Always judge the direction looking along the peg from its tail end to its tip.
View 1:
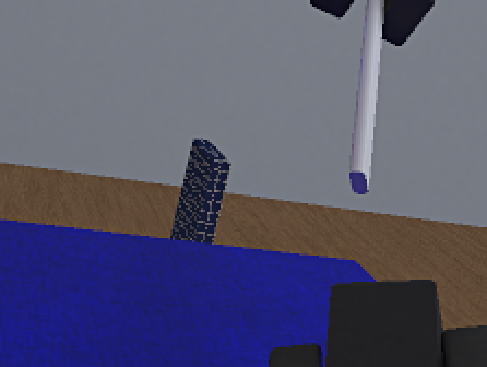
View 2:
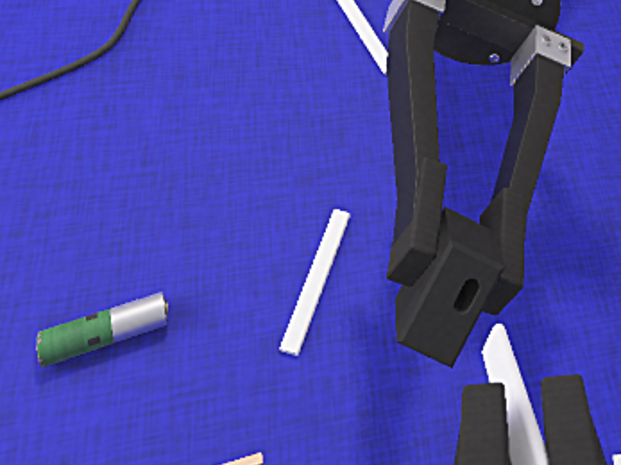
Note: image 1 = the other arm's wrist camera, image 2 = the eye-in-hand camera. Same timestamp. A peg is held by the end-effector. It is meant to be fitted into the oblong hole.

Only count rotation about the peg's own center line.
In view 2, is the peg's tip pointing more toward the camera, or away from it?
Away
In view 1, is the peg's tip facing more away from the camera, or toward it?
Toward
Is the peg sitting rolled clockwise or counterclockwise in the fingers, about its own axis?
Clockwise
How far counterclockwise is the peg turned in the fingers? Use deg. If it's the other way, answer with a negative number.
-32
